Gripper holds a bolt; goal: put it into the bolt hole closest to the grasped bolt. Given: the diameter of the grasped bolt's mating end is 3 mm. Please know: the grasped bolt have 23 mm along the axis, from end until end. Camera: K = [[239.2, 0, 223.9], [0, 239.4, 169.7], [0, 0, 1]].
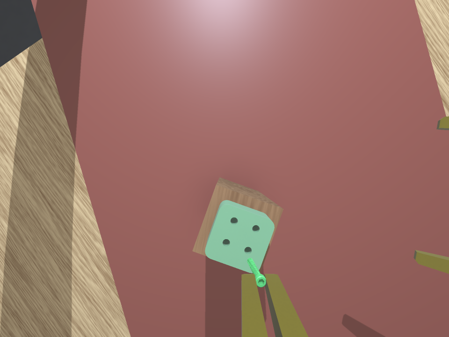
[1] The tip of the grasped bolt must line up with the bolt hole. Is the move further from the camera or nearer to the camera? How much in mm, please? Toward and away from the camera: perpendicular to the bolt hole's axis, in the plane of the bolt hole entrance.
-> further, 0.6 mm
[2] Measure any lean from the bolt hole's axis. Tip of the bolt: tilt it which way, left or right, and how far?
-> 5° to the right
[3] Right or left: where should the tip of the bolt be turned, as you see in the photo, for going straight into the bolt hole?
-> right
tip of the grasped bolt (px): [249, 260]
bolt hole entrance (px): [248, 250]
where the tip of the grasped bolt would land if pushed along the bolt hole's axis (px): [246, 249]
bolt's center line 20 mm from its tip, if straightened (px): [254, 279]
